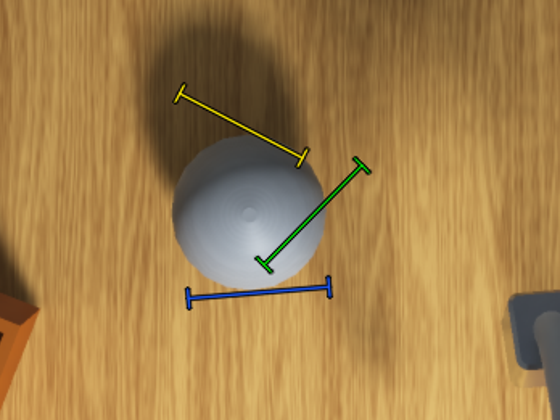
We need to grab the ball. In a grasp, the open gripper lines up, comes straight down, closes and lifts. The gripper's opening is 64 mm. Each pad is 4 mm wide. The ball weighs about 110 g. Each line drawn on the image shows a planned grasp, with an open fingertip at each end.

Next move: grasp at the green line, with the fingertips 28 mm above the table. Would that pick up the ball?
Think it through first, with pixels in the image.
Open fingertips: (264, 264) and (361, 165)
Way in: a finger hits the ball at (259, 265).
Answer: No.
